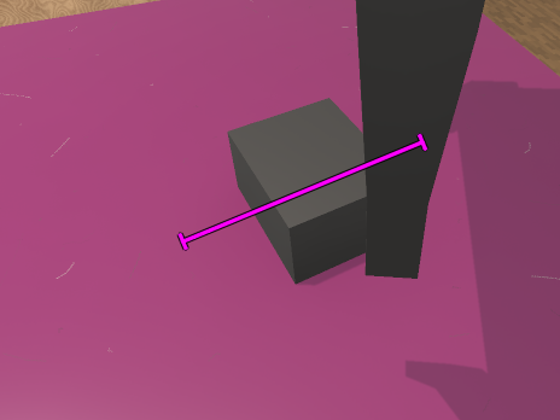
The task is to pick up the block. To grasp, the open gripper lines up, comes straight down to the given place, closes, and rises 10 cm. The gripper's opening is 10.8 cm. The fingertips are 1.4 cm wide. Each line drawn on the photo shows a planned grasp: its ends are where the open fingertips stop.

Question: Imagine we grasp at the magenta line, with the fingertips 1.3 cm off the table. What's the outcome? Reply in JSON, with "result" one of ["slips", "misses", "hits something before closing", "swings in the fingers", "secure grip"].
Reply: {"result": "secure grip"}
